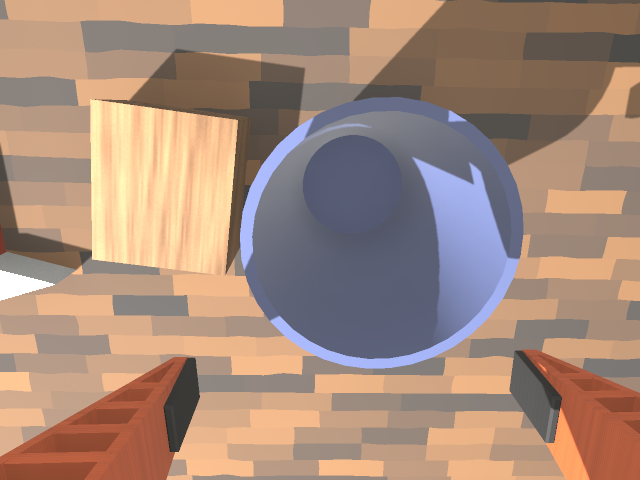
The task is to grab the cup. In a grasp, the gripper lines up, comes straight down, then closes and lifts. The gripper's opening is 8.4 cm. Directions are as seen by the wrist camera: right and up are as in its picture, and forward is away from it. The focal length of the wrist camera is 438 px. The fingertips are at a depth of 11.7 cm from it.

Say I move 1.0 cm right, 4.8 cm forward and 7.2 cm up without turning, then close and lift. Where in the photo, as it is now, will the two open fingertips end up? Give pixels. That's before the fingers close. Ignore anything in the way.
(259, 145) and (481, 142)

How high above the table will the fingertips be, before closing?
5.3 cm

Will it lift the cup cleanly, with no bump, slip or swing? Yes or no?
Yes

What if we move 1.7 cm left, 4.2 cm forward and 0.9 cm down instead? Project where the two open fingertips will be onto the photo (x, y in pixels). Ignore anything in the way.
(182, 367) and (413, 362)

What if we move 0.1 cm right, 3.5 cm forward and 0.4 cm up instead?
(229, 334) and (470, 329)

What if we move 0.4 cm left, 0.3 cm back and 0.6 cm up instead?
(178, 358) and (500, 351)
